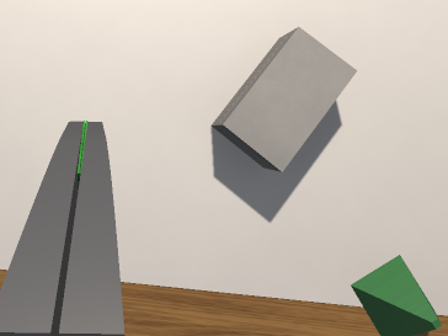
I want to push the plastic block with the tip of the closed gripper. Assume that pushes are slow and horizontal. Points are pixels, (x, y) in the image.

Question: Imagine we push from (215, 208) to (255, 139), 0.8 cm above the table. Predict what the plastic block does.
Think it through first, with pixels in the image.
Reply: In the image, it goes mostly up.
The center of mass is at (280, 99). Projected to the push's height, it's at (276, 100).
The push's line passes through the center of mass.
Pushing up, through the center of mass, slides it with almost no turn.
Answer: It slides along with almost no turn.
